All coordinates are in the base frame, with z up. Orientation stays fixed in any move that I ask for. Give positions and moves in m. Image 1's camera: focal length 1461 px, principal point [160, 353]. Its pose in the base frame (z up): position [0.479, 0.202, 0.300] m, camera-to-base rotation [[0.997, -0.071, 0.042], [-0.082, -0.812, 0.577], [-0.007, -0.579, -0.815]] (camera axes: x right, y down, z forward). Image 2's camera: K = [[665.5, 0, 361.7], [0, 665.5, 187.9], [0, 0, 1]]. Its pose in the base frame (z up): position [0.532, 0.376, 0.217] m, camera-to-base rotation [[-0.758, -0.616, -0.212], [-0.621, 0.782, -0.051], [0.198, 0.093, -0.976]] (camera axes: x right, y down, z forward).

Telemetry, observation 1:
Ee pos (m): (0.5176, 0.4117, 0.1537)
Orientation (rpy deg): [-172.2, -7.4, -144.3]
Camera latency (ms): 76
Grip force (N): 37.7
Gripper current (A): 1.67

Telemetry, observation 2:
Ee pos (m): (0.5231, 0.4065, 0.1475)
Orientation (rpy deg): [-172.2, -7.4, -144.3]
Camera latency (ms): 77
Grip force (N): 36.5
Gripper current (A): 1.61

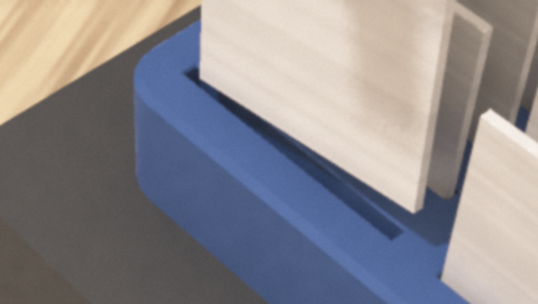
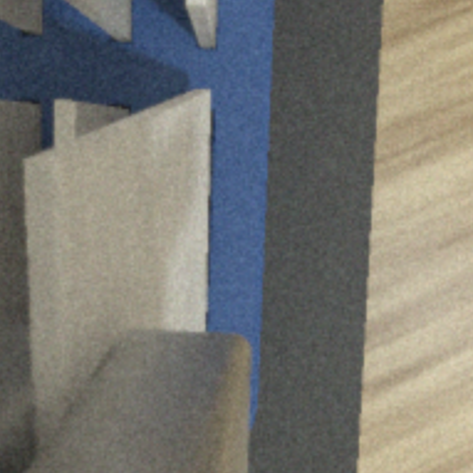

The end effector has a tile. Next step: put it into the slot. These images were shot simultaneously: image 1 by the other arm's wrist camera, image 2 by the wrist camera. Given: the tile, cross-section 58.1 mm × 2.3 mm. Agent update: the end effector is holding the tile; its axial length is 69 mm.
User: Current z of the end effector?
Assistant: 0.1475

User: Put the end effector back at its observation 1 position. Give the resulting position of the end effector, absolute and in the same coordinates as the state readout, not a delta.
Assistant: (0.5176, 0.4117, 0.1537)

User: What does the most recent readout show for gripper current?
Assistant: 1.61 A
